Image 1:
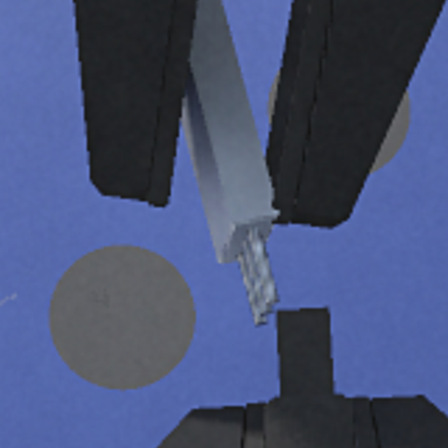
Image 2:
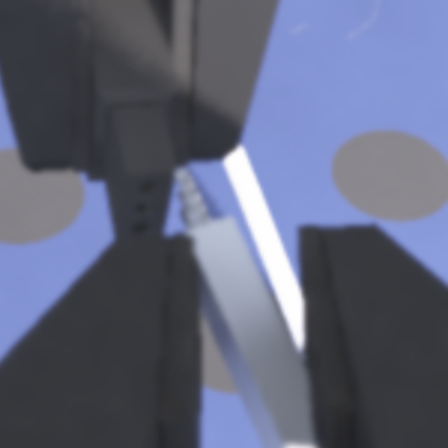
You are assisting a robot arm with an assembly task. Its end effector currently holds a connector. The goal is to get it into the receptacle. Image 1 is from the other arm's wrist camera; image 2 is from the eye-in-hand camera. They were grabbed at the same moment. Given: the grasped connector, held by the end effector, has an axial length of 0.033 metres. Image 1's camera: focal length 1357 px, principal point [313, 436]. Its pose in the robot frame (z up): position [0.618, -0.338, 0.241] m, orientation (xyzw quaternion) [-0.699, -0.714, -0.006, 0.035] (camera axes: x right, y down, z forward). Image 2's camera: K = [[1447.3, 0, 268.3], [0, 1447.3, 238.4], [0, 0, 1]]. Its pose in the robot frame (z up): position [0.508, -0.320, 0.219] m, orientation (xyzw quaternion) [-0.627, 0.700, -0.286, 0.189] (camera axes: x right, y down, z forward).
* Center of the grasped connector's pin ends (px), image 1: [267, 313]
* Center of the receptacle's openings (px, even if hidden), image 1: [303, 323]
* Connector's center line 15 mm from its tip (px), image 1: [228, 166]
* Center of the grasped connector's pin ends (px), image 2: [183, 192]
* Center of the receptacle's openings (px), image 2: [145, 209]
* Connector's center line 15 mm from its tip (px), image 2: [241, 319]
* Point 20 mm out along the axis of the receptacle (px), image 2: [179, 388]
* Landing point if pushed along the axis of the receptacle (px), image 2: [182, 188]
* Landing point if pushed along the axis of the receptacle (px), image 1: [267, 317]
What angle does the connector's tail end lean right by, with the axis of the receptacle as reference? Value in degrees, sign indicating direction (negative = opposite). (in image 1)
-11
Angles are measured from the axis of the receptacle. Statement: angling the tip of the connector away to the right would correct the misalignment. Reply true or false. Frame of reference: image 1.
false
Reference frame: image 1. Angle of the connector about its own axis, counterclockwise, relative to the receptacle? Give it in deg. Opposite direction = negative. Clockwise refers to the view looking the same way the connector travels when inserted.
11
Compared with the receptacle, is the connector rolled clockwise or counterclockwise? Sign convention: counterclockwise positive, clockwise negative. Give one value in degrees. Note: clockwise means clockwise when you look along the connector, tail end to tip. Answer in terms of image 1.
11
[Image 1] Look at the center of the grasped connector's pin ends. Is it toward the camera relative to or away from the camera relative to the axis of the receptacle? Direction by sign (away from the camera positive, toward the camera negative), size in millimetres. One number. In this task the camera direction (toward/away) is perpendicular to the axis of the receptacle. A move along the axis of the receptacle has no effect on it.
-3
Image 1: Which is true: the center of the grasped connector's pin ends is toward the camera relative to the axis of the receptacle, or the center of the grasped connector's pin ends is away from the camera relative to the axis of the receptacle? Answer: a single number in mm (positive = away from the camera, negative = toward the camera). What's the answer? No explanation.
-3
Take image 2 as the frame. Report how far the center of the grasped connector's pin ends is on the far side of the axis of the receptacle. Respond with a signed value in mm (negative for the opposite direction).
-2
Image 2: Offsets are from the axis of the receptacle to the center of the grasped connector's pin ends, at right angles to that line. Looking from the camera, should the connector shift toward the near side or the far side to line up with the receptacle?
Far side
